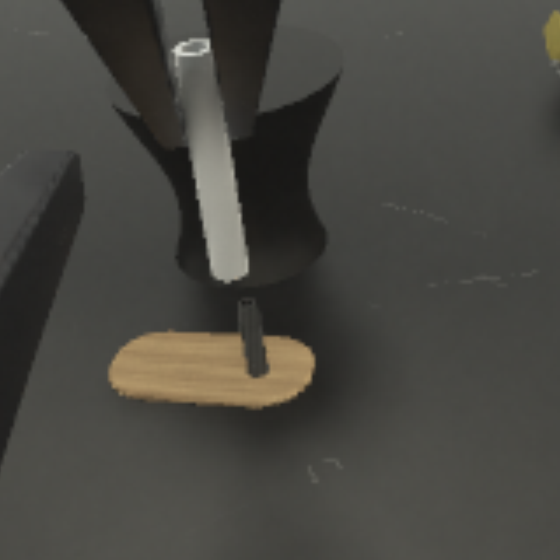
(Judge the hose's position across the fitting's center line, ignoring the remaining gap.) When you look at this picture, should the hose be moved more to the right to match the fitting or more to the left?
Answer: right
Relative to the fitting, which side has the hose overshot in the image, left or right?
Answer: Left
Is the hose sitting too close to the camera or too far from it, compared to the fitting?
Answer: Too far
